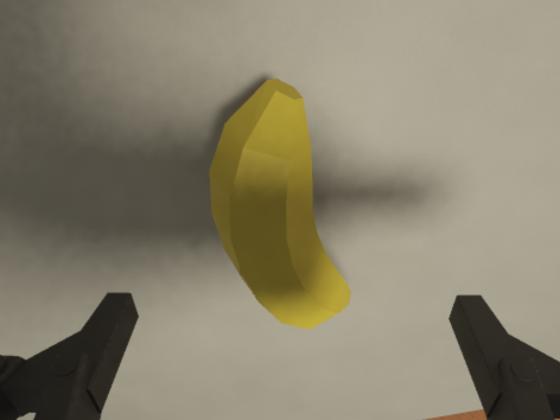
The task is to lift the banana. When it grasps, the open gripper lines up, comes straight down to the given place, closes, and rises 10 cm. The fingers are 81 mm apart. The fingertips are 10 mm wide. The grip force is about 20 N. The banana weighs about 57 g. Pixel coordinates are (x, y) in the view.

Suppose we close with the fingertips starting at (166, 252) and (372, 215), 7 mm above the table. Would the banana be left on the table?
No
